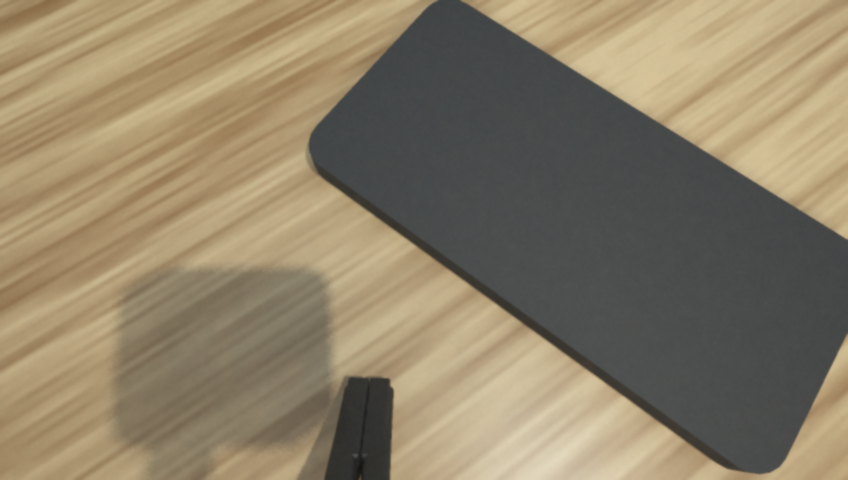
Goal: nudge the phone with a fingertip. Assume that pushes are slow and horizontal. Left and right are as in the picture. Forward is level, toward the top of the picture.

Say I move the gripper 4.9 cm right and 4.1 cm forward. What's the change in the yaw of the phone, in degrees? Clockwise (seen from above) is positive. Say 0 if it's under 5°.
0
